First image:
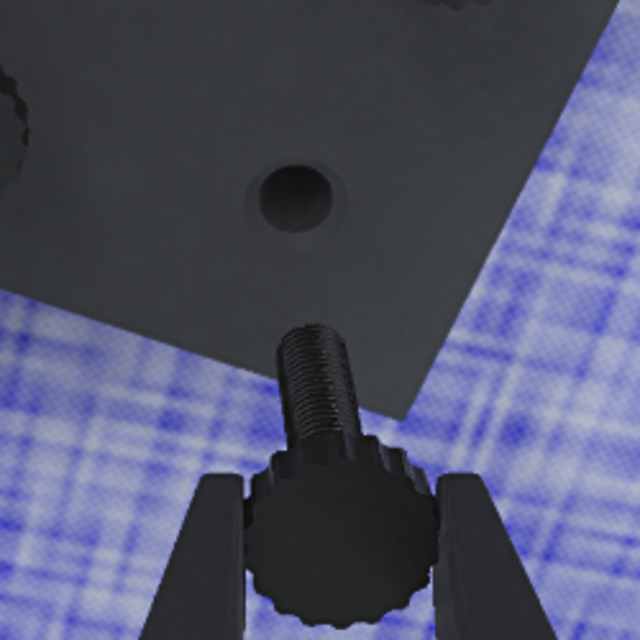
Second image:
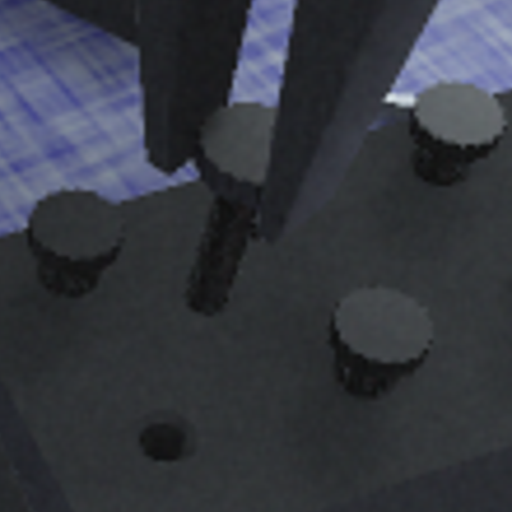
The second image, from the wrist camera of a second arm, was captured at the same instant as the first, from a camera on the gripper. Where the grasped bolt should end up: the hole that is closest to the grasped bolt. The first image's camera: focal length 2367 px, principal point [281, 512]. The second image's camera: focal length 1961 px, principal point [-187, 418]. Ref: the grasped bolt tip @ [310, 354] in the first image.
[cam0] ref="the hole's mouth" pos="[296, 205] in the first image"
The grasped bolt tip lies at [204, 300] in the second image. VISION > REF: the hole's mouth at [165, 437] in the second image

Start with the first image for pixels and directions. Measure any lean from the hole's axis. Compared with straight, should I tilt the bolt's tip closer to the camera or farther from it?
Closer to the camera.
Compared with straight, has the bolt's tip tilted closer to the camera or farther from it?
Farther from the camera.
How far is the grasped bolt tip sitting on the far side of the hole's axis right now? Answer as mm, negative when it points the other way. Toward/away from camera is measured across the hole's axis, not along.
-1.2
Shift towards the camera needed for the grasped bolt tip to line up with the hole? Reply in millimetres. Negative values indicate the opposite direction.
-1.2
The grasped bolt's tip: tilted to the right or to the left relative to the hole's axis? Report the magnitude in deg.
2° left
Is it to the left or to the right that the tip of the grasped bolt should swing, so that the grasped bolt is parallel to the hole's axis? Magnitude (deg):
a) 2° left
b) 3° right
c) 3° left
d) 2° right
d
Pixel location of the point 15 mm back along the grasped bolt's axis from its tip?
[329, 464]
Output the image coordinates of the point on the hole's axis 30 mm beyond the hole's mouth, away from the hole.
[318, 409]
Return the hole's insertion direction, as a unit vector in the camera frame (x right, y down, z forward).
[-0.04, -0.56, 0.83]
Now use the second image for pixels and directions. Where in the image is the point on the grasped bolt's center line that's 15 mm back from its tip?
[235, 207]
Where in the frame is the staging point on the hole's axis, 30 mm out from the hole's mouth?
[207, 276]
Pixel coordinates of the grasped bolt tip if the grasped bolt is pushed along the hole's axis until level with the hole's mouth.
[170, 430]
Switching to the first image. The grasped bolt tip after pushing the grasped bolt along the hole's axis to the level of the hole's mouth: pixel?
[293, 191]
